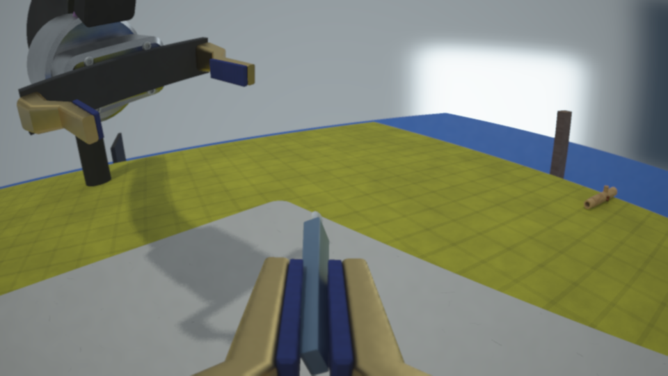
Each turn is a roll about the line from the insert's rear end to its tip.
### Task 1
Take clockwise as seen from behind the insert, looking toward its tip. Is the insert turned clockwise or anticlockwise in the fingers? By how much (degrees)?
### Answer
anticlockwise, 21.9°

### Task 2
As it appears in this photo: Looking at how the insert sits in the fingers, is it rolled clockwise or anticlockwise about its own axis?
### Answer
anticlockwise

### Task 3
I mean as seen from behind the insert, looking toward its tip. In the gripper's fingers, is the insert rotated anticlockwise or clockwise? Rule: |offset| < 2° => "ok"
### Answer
anticlockwise
